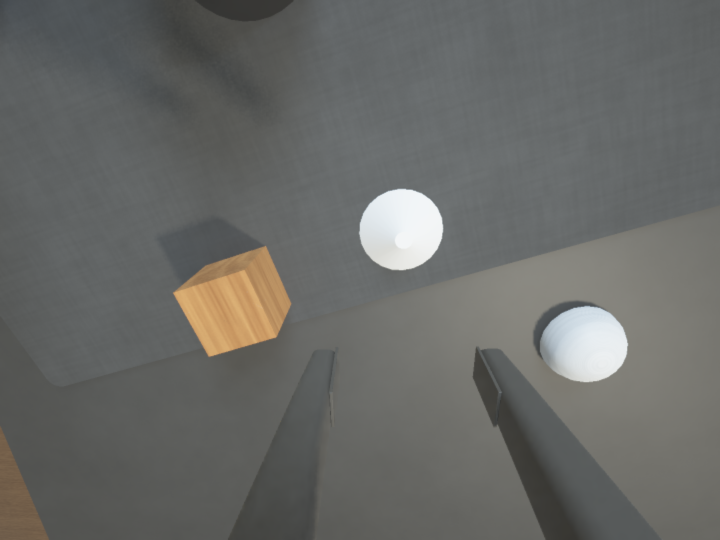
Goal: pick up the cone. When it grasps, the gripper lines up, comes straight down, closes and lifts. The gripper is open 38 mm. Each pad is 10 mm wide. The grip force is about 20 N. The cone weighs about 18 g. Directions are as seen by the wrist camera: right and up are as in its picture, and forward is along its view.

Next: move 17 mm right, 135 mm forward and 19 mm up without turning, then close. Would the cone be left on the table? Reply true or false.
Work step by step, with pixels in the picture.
Open fingertips: [376, 281] and [435, 281]
Their height above the table: 15 mm
Way in: clear.
Between the pads: nothing. They close 13 mm short of it.
Answer: true

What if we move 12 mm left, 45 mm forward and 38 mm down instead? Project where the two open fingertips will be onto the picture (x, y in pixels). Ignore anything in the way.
[315, 428] and [409, 428]

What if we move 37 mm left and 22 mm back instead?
[169, 387] and [339, 387]
